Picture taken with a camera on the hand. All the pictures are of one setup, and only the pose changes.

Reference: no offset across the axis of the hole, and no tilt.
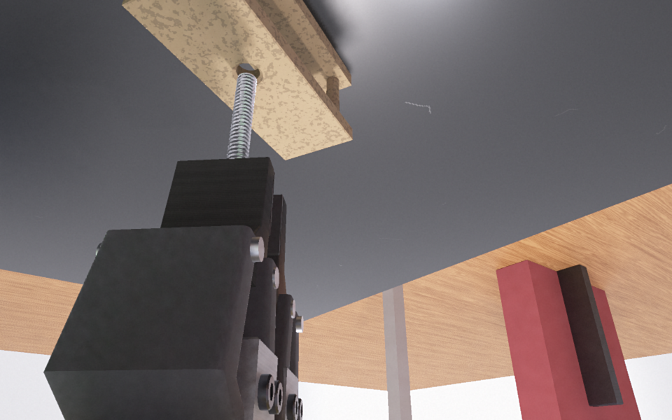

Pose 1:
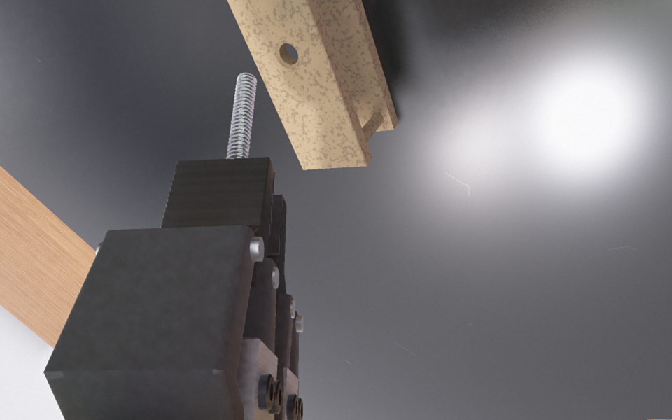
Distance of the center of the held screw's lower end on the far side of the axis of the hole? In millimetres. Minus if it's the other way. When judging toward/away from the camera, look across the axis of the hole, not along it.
1.8

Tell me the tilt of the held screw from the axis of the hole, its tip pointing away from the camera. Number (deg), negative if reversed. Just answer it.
8

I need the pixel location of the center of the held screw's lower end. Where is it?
[247, 78]

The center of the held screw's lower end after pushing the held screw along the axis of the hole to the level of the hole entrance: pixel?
[280, 53]

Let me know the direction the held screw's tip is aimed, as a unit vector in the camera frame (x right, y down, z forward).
[0.00, -0.88, 0.47]
